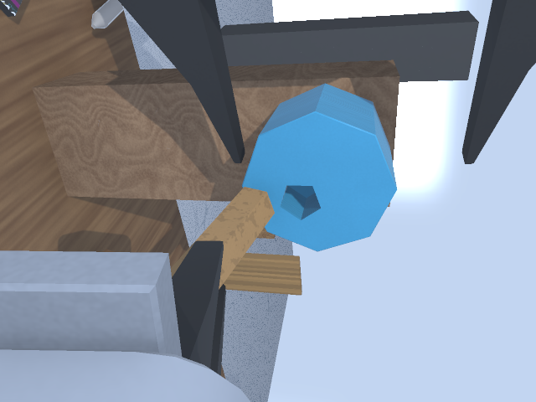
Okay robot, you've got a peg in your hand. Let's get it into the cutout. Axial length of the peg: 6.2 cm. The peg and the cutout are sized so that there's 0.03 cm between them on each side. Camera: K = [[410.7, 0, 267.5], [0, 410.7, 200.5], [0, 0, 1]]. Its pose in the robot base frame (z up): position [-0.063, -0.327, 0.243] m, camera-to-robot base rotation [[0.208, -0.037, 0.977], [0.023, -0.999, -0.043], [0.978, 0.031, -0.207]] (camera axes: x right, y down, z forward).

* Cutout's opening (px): (300, 201)
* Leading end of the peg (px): (256, 203)
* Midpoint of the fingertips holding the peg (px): (211, 265)
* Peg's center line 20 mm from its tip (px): (231, 234)
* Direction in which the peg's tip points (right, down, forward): [0.42, -0.54, 0.73]
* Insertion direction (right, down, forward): [0.20, -0.46, 0.86]
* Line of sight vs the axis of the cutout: 29 degrees
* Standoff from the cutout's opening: 3.6 mm
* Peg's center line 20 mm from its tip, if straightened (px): (243, 230)
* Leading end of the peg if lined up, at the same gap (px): (298, 206)
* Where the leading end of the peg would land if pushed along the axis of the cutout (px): (258, 199)
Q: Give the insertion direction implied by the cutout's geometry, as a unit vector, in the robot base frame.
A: [0.90, 0.43, 0.00]
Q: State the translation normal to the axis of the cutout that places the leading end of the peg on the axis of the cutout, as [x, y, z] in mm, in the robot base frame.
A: [0.2, -0.5, 16.4]
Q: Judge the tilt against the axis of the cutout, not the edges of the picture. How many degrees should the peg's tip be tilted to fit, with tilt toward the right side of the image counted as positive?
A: -11°
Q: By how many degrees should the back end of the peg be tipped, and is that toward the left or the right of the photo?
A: 11°, toward the right.
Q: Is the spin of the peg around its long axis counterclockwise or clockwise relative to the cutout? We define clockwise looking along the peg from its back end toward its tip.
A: Clockwise
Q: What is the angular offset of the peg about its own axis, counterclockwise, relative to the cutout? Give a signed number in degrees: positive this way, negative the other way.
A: -4
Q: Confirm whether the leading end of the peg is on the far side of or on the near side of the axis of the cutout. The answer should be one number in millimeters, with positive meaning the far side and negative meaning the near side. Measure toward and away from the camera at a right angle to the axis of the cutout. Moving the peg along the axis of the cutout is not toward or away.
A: +5.5
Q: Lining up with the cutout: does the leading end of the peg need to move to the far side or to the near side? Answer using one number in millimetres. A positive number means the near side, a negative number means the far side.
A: +5.5
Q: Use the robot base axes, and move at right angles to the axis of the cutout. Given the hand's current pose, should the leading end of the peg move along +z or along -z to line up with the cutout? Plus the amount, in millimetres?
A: +z, 16.4 mm
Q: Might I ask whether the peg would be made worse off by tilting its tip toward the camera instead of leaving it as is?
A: Yes
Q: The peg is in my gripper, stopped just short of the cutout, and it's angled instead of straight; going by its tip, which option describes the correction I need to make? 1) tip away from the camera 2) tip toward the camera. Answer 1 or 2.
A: 1
